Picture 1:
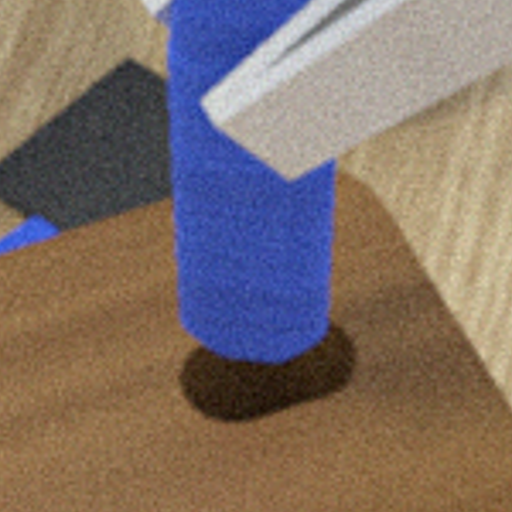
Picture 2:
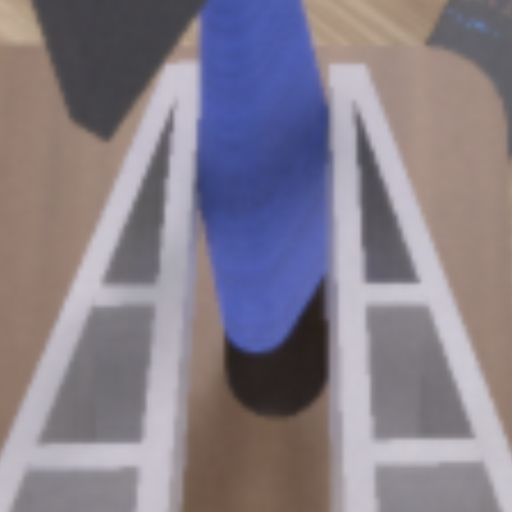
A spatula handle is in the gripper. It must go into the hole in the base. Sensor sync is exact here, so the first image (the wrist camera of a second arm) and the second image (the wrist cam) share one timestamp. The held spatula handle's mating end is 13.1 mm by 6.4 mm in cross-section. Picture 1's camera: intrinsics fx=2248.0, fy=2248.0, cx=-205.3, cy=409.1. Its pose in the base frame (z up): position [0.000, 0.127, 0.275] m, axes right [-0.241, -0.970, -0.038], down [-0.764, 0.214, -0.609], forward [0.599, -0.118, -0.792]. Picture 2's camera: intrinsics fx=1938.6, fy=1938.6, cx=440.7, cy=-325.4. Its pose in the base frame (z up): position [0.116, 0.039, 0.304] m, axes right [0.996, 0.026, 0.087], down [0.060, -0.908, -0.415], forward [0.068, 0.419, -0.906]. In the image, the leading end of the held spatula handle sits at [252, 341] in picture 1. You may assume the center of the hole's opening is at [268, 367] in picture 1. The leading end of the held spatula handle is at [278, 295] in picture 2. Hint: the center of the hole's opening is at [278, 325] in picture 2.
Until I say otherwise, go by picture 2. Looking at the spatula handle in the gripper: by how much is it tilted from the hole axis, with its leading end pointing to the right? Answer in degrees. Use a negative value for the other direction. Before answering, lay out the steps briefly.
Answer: Leading end at [278, 295]
50 mm back along its center line: [258, 100]
If it were straight, that would be at [287, 129]
The difference has a component of 30.6 px to the left
At about 14.12 px/mm, that's 30.6 / 14.12 = 2.2 mm
Its back end leans asin(2.2 / 50) = 3° that way, so its leading end points to the right
Answer: 3

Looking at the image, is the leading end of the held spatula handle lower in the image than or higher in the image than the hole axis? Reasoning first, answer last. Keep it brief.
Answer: Leading end at [278, 295], hole at [278, 325]
Gap along the axis ≈ 4.9 mm
Pushed straight in, it lands at [278, 307]
Its miss has a component of 18.2 px toward the top of the picture
Scale that way ≈ 10.86 px/mm
Offset = 18.2 / 10.86 = 1.7 mm
Answer: Higher

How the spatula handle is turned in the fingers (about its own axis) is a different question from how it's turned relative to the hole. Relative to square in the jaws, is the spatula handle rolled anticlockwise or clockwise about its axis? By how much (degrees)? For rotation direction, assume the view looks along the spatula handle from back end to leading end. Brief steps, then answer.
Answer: Across its leading end, its midline runs from [261, 284] to [296, 306]
Square in the fingers, that would run from [257, 295] to [299, 294]
So it's rolled about 32° clockwise
Answer: Clockwise, 32°

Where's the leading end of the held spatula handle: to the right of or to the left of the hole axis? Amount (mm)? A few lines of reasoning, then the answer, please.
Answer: Leading end at [278, 295], hole at [278, 325]
Gap along the axis ≈ 4.9 mm
Pushed straight in, it lands at [278, 307]
Its miss has a component of 1.1 px to the left
Scale that way ≈ 10.57 px/mm
Offset = 1.1 / 10.57 = 0.1 mm
Answer: Left, 0.1 mm

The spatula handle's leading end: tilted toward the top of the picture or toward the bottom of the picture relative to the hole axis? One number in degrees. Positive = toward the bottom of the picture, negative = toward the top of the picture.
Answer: 2

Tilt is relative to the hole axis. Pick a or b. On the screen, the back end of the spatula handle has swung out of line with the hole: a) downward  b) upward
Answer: b

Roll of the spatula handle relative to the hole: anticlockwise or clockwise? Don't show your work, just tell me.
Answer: Clockwise

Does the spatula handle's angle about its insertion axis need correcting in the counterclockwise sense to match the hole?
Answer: Yes.
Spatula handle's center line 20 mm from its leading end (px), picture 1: [253, 207]
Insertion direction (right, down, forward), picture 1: [0.14, 0.58, 0.80]
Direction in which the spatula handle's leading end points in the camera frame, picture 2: [-0.04, 0.55, 0.84]
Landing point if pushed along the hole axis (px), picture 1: [251, 374]

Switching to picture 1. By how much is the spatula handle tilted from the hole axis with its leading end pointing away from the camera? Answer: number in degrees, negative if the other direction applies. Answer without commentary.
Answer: 3
